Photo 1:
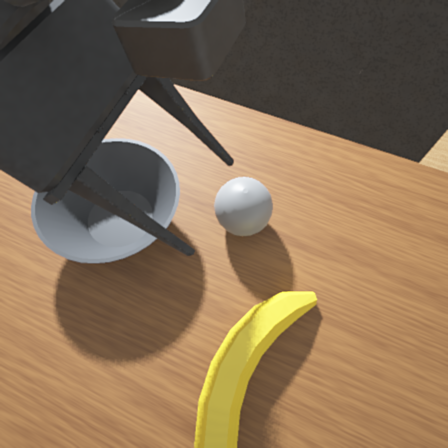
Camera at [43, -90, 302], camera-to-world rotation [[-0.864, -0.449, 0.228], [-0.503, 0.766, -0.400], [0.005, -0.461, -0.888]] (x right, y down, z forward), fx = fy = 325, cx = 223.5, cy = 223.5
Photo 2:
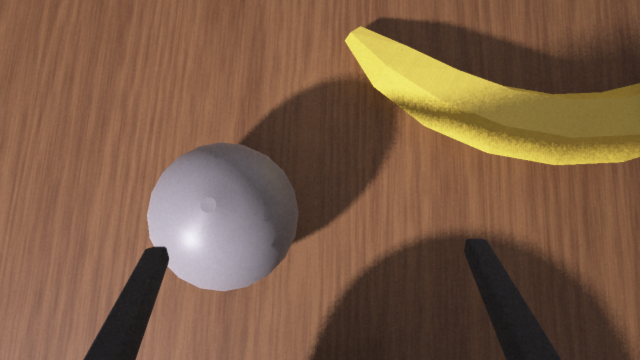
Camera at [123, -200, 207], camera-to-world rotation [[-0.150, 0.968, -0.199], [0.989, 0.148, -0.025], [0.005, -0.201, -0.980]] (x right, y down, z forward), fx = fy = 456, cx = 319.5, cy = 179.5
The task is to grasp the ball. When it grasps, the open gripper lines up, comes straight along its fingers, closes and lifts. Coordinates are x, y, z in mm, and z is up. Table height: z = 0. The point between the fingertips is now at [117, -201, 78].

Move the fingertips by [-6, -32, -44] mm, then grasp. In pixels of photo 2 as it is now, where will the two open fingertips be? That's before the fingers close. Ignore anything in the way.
[125, 230] and [345, 225]

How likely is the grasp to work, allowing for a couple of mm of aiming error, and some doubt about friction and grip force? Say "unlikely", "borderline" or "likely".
likely
